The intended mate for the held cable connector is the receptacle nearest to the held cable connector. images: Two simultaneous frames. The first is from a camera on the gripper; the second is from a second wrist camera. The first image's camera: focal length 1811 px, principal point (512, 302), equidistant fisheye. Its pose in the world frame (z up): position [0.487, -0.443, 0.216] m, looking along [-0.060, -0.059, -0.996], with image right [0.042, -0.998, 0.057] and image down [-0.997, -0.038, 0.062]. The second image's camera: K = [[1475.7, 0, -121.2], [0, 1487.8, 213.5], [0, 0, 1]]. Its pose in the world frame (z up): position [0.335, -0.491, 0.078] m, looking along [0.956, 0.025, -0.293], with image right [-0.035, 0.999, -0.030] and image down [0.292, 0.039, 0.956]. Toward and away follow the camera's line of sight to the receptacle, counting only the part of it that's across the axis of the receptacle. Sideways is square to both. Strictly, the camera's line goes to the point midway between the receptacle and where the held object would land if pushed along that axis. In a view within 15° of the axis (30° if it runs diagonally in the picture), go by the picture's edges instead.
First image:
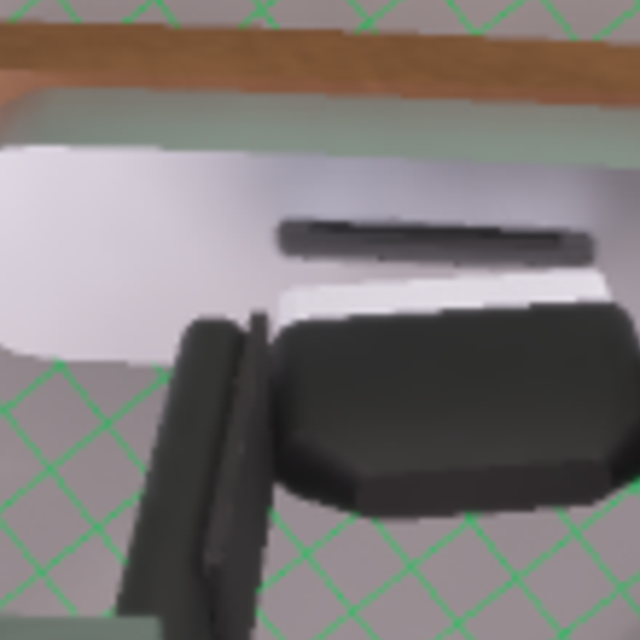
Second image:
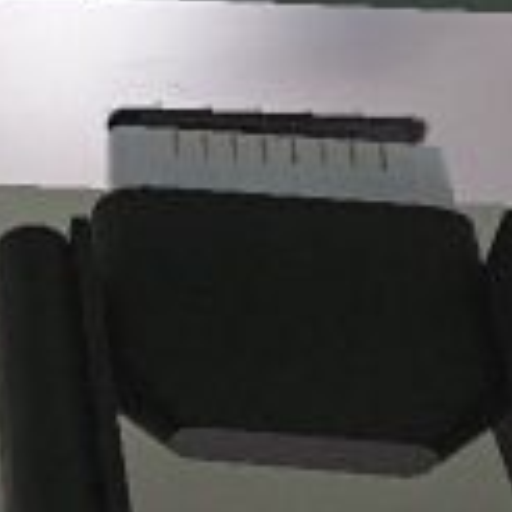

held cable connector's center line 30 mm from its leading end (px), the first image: (476, 450)
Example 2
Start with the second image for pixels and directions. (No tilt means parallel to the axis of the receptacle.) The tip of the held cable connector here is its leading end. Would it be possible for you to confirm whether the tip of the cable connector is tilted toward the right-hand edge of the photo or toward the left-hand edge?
It is tilted toward the right-hand edge.
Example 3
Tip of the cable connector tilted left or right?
Right
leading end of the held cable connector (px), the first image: (443, 295)
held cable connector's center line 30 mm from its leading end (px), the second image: (295, 390)
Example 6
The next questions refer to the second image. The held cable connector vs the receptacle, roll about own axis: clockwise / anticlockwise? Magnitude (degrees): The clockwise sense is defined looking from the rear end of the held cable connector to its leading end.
anticlockwise, 3.5 degrees
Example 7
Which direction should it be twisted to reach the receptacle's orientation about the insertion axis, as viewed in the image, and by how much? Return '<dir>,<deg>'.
clockwise,3.5
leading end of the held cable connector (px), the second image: (273, 148)
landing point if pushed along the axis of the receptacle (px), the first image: (443, 266)
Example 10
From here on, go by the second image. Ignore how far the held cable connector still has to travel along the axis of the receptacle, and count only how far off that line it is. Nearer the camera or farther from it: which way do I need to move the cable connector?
Farther from it.
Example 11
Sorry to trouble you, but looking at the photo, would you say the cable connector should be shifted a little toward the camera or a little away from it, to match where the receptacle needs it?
away
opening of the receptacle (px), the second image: (266, 127)
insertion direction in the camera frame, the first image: [-0.03, -0.50, 0.86]
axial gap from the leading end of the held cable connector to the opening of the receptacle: 6.1 mm
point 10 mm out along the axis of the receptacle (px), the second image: (283, 195)
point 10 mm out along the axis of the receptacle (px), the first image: (435, 290)
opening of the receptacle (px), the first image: (435, 244)
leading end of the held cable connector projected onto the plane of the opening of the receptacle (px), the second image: (263, 108)
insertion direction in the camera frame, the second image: [0.01, -0.72, 0.69]
